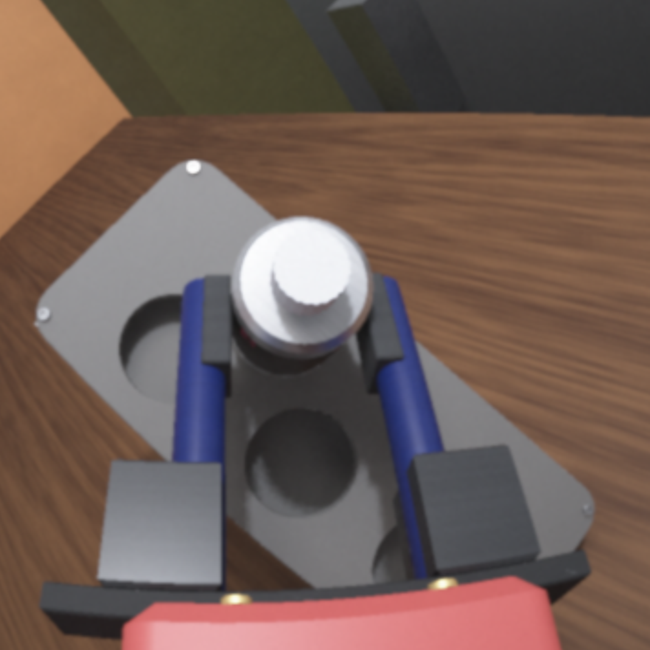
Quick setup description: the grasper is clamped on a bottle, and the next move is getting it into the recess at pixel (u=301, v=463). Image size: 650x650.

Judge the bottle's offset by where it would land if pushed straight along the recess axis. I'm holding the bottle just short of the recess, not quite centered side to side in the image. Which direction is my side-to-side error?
Leftward.

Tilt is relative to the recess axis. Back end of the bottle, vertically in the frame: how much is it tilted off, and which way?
3°, up

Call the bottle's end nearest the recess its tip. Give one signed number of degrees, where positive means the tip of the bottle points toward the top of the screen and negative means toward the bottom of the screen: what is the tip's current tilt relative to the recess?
-3

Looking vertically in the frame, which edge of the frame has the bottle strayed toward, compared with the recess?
The top edge
